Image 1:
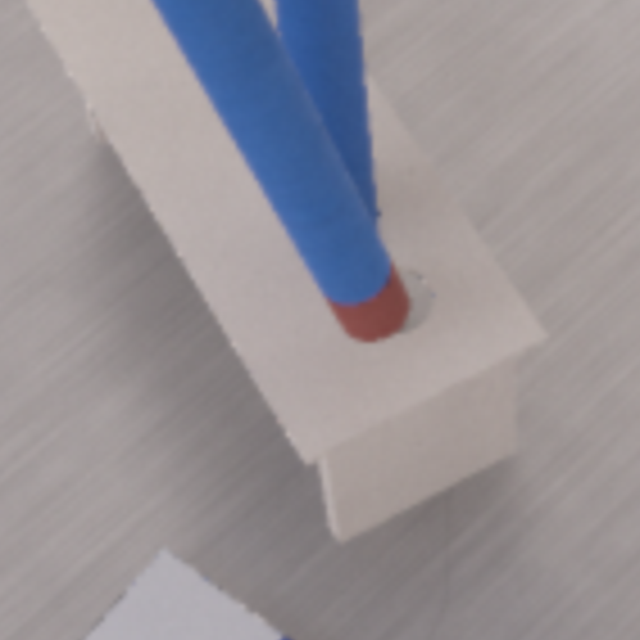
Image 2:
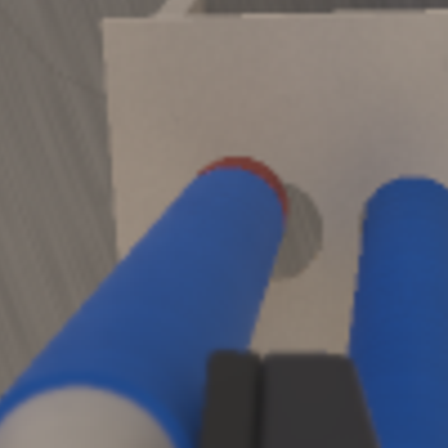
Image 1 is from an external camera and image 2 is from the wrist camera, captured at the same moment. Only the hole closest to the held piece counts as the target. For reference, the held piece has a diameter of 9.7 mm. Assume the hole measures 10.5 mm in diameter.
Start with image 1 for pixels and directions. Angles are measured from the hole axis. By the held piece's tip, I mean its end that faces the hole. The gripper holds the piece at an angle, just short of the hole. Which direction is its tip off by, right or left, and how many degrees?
Right, 10.7 degrees
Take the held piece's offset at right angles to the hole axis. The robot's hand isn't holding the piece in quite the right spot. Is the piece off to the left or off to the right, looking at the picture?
It's off to the left.
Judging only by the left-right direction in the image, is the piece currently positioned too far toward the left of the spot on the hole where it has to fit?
Yes
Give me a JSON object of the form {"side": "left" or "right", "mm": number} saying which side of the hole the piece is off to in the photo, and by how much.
{"side": "left", "mm": 2.5}
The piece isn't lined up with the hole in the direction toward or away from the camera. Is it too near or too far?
Too near
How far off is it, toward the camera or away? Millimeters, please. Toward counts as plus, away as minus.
+3.8 mm
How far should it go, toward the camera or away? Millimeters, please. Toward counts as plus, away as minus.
-3.8 mm
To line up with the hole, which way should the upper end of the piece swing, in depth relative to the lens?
Away from the lens
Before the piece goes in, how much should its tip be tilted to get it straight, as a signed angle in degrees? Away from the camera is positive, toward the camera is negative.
-1.9°
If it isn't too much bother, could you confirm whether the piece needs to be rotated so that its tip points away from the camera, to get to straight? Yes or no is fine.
No
